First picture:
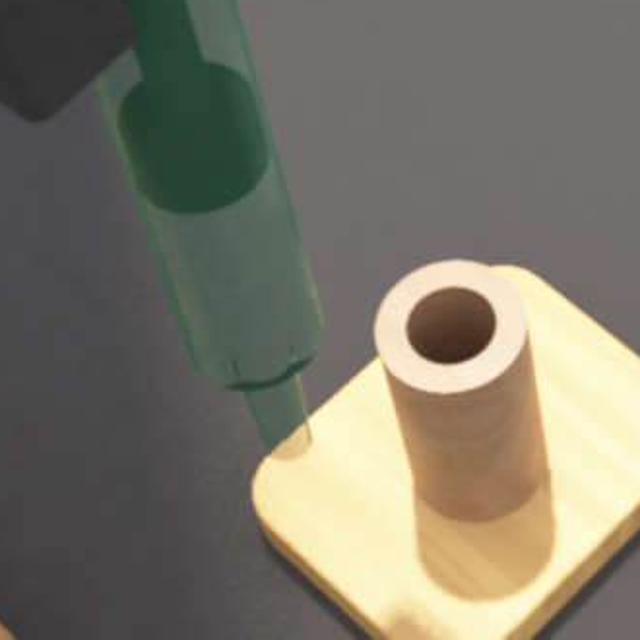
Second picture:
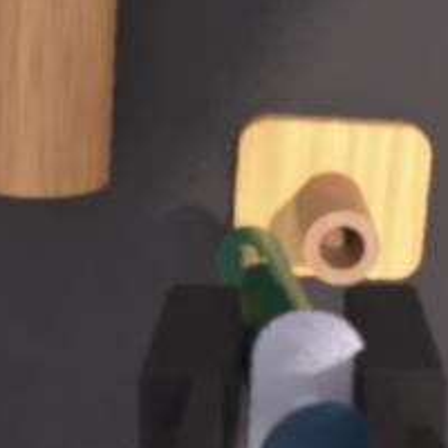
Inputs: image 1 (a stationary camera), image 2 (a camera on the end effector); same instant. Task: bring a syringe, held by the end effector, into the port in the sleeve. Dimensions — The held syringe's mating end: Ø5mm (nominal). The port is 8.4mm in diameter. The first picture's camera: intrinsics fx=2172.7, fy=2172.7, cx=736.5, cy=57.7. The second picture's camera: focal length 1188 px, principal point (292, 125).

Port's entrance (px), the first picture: (451, 325)
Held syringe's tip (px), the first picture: (289, 442)
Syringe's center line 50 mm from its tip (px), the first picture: (166, 47)
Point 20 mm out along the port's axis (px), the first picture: (426, 204)
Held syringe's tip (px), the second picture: (242, 236)
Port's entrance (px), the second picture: (342, 248)
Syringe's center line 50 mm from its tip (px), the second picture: (272, 321)
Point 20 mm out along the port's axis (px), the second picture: (353, 288)
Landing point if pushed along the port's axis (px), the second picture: (242, 235)
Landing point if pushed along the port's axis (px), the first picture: (291, 448)
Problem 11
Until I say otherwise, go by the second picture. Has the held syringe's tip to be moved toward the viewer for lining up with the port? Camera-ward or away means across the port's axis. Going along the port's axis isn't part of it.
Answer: No
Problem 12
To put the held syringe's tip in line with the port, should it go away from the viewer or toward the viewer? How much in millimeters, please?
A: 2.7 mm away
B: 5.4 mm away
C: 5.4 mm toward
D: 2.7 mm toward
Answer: B
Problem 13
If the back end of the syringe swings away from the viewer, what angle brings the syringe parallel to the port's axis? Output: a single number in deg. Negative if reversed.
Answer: 4
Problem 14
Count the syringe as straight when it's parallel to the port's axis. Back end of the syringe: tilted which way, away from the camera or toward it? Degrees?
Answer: Toward the camera, 4°
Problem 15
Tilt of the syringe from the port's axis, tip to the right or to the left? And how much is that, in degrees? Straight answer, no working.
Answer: Left, 5°
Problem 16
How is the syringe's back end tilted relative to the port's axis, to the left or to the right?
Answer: Right
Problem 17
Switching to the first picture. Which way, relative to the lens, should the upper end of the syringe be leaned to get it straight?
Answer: Toward the lens
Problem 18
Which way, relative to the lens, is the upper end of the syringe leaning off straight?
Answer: Away from the lens
